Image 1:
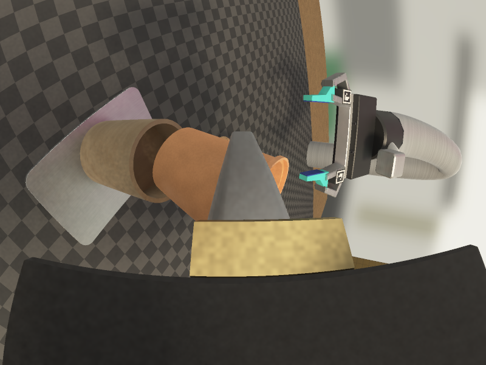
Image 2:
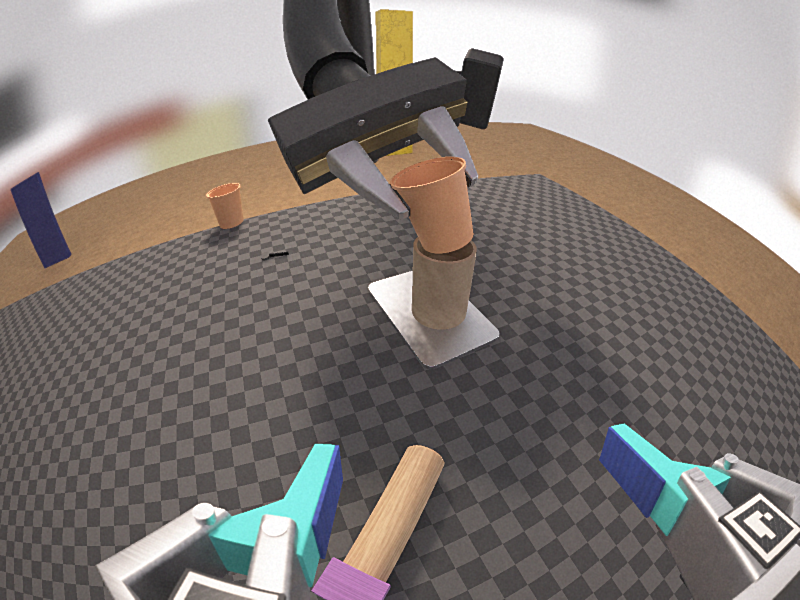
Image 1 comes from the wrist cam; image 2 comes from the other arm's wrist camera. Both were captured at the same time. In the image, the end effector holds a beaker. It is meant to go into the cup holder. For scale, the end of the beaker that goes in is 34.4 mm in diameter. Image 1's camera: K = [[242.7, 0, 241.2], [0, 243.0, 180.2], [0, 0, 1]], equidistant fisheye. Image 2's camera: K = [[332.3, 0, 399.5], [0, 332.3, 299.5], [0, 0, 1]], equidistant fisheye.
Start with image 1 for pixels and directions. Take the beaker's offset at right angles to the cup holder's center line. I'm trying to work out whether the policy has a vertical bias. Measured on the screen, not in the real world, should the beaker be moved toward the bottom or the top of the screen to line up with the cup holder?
Bottom

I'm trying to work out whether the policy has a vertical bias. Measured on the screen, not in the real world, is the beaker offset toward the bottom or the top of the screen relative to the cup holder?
Top

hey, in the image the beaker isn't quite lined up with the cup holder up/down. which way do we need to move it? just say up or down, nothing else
down

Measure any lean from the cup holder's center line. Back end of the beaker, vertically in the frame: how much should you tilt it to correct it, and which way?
17°, up

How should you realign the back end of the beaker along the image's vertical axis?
Tilt it up

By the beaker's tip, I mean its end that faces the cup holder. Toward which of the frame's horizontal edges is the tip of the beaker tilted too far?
Toward the top edge

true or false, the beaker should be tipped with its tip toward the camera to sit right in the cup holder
false

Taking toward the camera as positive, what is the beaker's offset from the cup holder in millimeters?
-3.1 mm

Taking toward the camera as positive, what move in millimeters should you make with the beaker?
3.1 mm

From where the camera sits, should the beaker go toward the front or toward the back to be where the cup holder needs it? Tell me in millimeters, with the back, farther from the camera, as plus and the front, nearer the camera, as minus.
-3.1 mm
